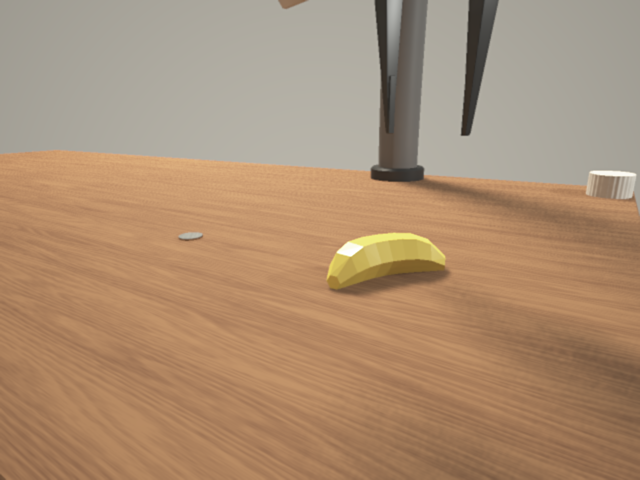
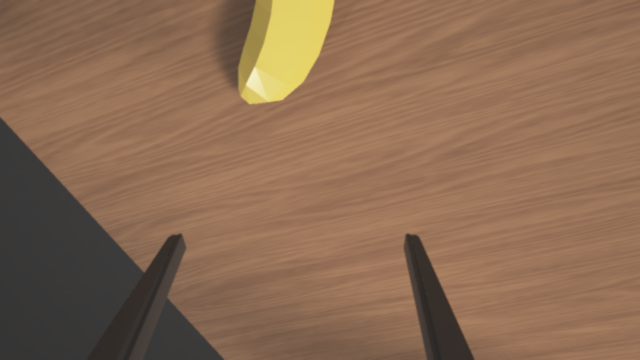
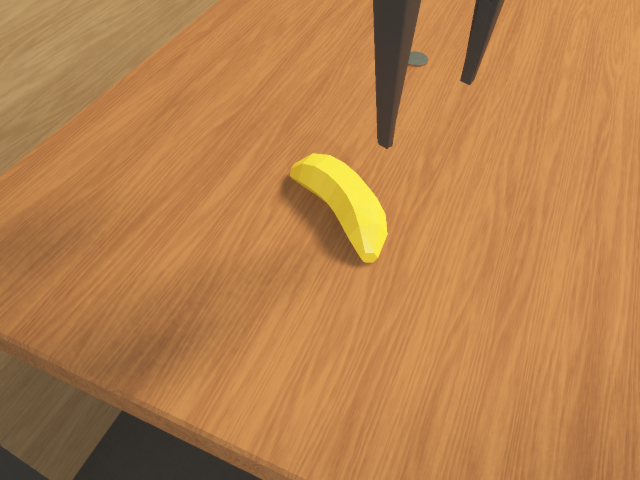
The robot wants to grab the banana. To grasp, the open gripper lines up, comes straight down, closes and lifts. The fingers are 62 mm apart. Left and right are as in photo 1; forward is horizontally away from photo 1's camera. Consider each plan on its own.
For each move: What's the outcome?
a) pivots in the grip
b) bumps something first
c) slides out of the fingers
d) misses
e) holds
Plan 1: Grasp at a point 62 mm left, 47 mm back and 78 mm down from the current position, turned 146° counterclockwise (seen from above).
c
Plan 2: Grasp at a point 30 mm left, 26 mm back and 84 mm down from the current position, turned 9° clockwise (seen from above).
e
